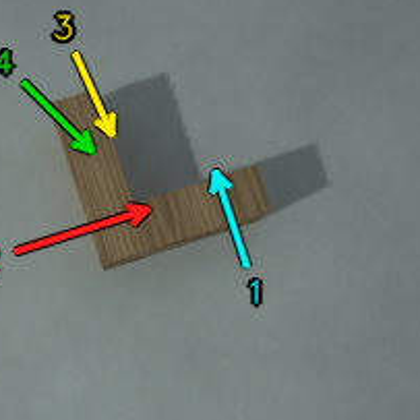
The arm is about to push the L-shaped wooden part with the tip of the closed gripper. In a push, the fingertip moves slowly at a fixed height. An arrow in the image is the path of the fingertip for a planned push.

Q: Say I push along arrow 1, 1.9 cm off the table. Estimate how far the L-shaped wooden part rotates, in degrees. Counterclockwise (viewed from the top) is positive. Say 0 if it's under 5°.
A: 33
